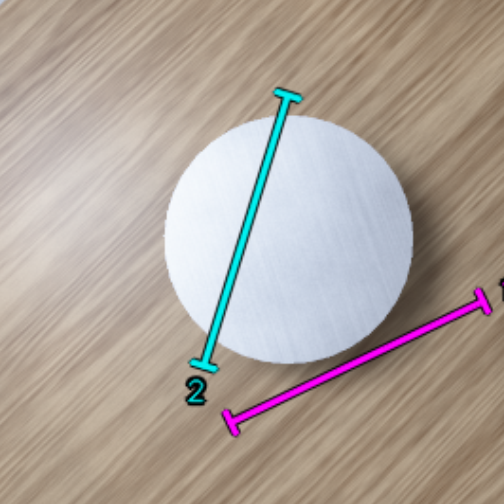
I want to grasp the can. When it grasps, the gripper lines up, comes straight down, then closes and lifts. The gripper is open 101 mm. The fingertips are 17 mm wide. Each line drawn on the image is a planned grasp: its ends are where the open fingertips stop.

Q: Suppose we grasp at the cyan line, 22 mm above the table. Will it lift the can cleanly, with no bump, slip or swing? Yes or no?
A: Yes
